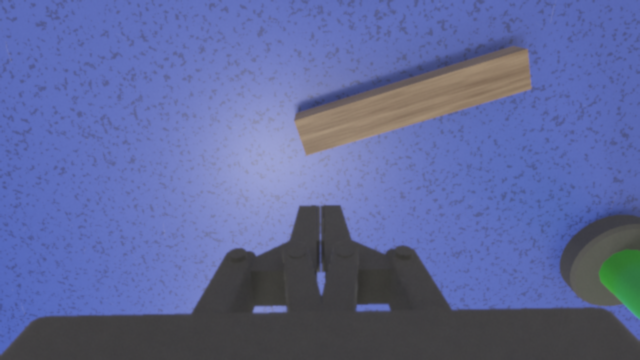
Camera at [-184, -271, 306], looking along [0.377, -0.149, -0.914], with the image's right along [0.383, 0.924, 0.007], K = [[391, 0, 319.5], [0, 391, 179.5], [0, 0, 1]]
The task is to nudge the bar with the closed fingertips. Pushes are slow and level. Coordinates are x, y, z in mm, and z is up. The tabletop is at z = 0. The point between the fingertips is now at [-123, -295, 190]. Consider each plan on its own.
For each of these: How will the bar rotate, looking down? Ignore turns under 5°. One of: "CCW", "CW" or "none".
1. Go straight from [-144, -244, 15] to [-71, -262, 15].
CCW
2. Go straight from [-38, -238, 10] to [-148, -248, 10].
CW
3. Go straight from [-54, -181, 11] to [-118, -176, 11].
CCW
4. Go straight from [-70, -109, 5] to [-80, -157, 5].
none
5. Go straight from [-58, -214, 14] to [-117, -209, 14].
CCW
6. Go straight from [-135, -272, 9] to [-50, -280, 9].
CCW
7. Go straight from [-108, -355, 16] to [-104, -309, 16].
none
